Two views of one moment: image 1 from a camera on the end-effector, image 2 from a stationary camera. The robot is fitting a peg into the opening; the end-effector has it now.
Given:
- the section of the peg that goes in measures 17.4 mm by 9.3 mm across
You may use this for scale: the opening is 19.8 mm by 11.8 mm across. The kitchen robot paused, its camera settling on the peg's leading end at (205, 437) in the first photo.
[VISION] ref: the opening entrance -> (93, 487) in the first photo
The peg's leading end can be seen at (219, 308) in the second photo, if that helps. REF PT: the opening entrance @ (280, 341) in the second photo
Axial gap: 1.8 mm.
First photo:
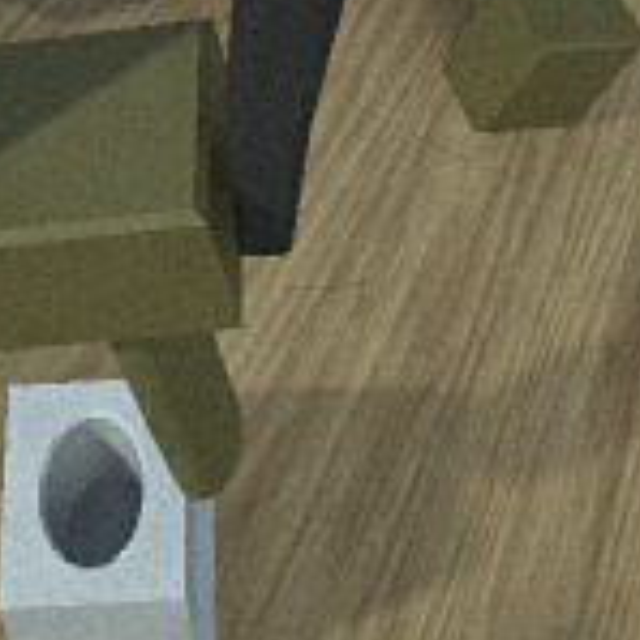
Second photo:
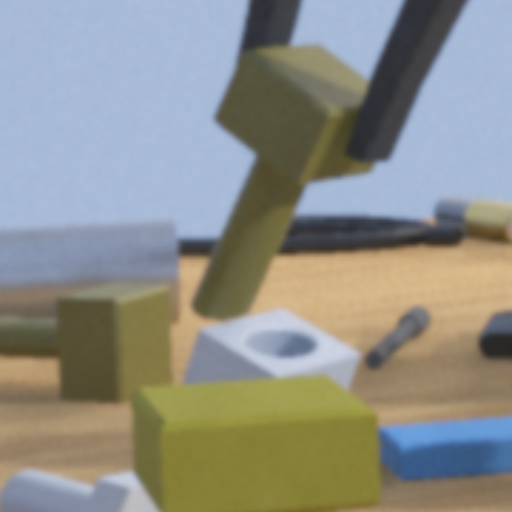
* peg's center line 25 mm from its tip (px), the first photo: (155, 320)
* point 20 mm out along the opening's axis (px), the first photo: (68, 402)
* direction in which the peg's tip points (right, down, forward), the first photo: [0.16, 0.56, 0.81]
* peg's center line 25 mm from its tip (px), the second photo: (265, 207)
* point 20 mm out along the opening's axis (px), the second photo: (309, 253)
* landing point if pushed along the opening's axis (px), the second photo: (217, 316)
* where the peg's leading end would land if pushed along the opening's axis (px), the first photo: (206, 444)
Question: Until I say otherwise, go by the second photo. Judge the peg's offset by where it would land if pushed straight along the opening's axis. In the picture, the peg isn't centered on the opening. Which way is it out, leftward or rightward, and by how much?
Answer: Leftward, 14 mm
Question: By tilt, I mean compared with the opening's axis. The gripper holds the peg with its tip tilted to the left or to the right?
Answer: The tip is tilted to the left.
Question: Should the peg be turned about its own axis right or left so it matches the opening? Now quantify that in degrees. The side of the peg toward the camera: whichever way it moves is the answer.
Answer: right, 3 deg
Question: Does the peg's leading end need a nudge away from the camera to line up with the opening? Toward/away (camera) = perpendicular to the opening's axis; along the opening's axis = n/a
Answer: no
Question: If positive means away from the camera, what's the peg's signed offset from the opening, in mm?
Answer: +3 mm
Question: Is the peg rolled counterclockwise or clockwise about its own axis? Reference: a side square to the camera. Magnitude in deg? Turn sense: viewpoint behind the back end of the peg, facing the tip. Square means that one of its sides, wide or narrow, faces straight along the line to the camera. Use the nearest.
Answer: clockwise, 32 deg
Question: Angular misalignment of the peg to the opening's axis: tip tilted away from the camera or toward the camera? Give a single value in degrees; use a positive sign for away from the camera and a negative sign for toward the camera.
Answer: 5
